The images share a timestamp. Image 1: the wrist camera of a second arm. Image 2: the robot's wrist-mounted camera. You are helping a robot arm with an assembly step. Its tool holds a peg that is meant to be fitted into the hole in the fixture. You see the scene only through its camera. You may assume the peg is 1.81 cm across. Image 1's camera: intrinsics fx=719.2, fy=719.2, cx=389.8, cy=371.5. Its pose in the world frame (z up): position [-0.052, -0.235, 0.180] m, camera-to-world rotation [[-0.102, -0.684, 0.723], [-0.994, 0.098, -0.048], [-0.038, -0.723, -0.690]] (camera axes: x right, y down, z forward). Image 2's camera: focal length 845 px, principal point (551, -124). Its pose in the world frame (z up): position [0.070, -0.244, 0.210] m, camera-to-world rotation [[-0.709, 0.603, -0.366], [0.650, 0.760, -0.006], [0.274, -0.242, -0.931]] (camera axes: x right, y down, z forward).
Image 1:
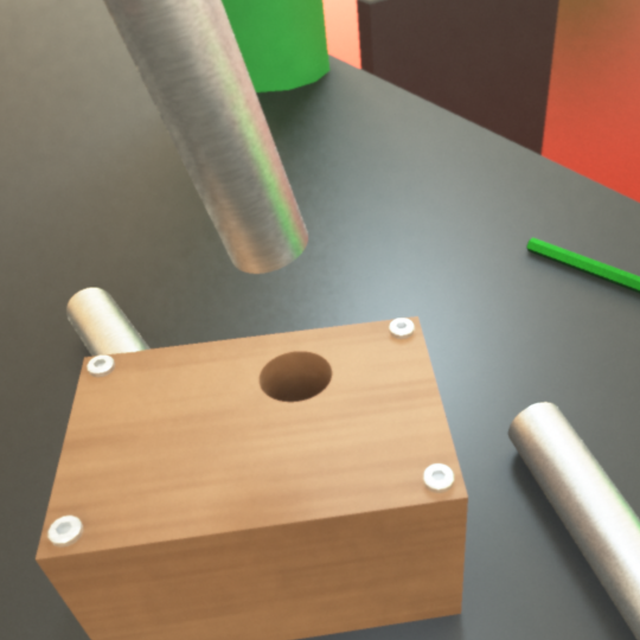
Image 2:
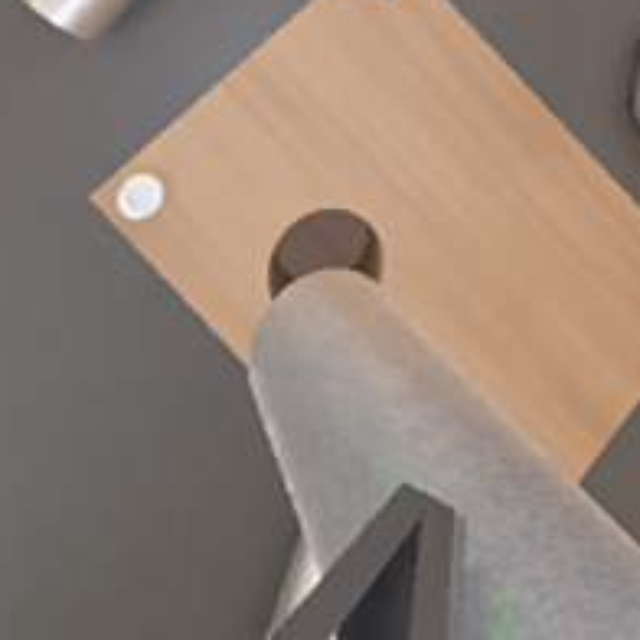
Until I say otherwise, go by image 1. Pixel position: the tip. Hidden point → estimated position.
(269, 245)
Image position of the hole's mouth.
(295, 375)
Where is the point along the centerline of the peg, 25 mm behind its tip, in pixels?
(228, 149)
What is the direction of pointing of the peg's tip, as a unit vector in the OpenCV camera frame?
[0.20, 0.63, 0.75]
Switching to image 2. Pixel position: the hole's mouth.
(326, 268)
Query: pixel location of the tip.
(324, 347)
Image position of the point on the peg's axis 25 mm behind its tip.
(378, 431)
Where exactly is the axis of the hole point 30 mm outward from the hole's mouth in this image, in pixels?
(332, 310)
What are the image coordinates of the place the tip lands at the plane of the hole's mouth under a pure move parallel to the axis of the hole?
(319, 283)
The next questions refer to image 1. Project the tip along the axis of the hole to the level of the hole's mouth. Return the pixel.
(292, 370)
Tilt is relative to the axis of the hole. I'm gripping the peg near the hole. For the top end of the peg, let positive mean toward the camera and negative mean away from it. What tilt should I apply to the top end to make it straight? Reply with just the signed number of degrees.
-4
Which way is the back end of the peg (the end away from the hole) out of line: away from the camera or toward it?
Toward it
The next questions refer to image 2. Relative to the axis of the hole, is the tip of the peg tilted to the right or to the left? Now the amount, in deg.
11° left
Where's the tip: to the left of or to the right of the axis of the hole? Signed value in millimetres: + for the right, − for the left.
-1.1
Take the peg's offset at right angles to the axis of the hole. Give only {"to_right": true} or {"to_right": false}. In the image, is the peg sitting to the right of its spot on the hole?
{"to_right": false}
